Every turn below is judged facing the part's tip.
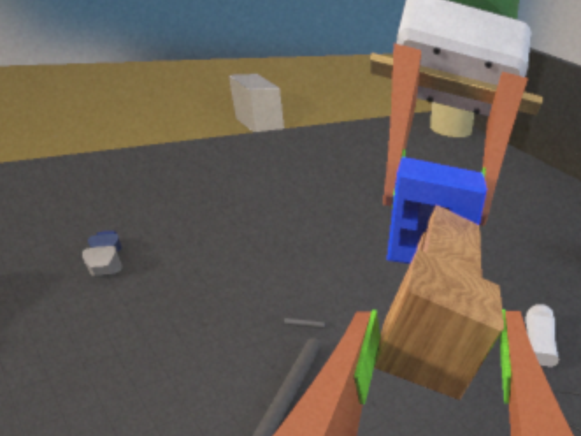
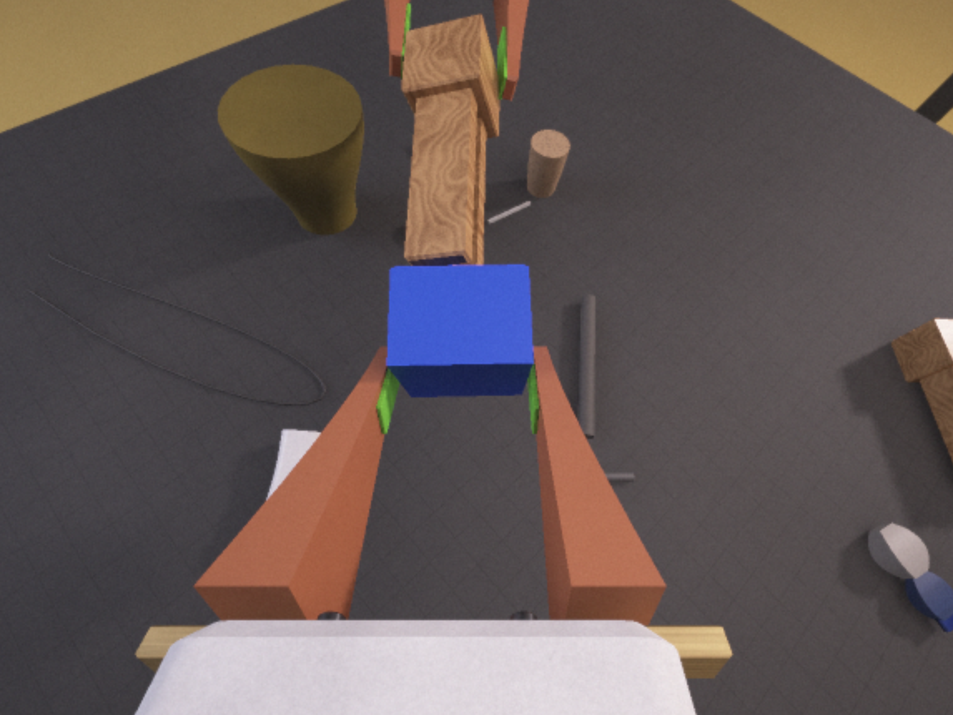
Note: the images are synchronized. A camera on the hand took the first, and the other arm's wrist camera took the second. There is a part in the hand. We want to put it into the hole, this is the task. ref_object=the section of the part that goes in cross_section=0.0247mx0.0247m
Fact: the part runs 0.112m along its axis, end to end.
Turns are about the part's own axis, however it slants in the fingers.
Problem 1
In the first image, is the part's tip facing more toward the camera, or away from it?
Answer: away

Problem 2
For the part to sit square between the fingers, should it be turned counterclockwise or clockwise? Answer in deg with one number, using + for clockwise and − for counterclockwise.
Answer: 27

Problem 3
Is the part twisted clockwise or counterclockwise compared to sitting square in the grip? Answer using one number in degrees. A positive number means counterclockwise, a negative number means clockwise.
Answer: 27
